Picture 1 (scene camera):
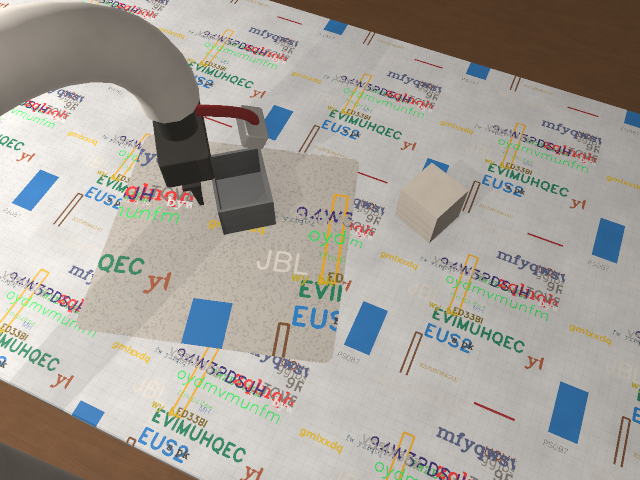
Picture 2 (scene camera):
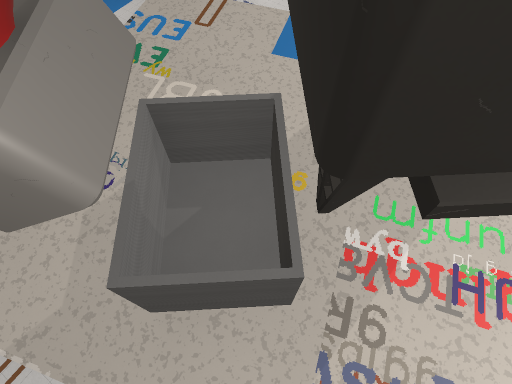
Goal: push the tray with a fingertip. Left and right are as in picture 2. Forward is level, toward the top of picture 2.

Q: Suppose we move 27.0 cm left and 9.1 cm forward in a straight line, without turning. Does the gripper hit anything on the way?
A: Yes
